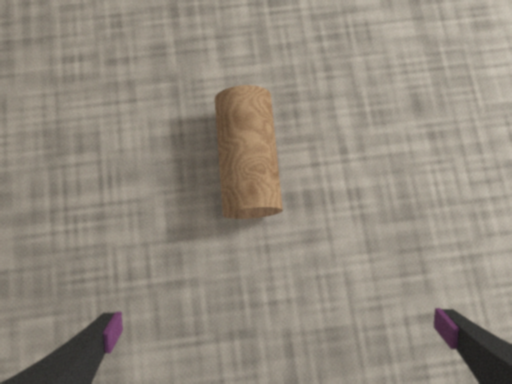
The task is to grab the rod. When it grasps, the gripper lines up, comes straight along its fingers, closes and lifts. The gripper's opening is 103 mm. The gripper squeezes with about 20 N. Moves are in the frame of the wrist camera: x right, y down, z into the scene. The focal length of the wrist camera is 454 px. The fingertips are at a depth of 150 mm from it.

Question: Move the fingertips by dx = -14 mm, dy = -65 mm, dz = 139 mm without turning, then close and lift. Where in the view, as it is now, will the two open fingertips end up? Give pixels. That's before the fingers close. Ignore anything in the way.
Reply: [165, 155] and [326, 155]

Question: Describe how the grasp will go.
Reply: It's held firmly, and lifts cleanly.
